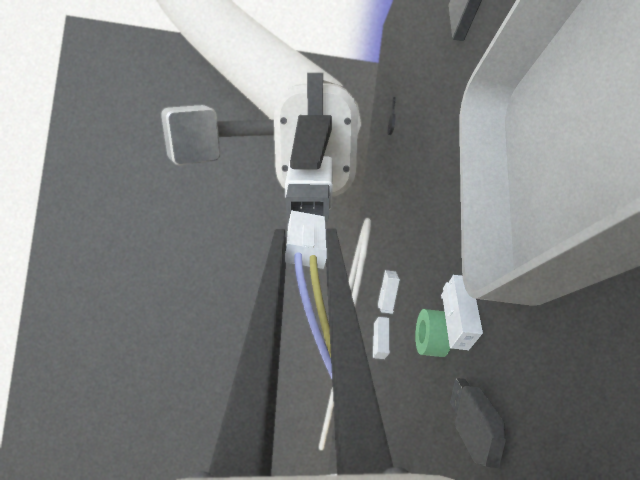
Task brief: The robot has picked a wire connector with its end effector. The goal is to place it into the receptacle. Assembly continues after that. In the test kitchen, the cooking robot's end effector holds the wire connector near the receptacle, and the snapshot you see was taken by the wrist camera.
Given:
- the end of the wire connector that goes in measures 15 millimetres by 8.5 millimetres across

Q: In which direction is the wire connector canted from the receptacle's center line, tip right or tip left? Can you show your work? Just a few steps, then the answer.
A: Tip at [306, 221]
20 mm back along its center line: [305, 245]
If it were straight, that would be at [303, 247]
The difference has a component of 2.3 px right
At about 2.42 px/mm, that's 2.3 / 2.42 = 1.0 mm
Its back end leans asin(1.0 / 20) = 3° that way, so its tip points left
Answer: left
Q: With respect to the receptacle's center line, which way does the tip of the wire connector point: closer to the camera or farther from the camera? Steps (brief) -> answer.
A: Tip at [306, 221]
20 mm back along its center line: [305, 245]
If it were straight, that would be at [303, 247]
The difference has a component of 2.6 px closer to the camera
At about 1.94 px/mm, that's 2.6 / 1.94 = 1.3 mm
Its back end leans asin(1.3 / 20) = 4° that way, so its tip points farther from the camera
Answer: farther
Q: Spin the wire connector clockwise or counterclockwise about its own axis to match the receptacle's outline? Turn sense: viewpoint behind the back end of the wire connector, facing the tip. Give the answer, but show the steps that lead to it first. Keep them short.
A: Across its tip, its midline runs from [289, 218] to [322, 224]
Matched to the receptacle, that would run from [289, 221] to [322, 221]
So it's rolled about 13° clockwise
Answer: counterclockwise
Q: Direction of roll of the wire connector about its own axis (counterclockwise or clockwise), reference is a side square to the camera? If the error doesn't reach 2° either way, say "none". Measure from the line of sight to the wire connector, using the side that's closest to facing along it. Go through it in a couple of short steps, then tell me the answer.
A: Across its tip, its midline runs from [289, 218] to [322, 224]
Square to the camera, that would run from [289, 221] to [322, 221]
So it's rolled about 11° clockwise
Answer: clockwise
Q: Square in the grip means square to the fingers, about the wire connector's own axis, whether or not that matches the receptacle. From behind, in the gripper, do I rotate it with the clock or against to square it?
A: against
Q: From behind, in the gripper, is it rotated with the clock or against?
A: with
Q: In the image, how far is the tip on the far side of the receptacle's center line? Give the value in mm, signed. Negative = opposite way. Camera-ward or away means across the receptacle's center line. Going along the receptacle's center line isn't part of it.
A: 0.0
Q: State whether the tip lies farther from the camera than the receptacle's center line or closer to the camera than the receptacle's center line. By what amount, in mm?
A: 0.0 mm
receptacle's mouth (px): [307, 209]
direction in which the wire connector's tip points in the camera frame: [-0.02, -0.53, 0.85]
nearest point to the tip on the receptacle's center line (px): [306, 221]
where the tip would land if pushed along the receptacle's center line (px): [307, 209]
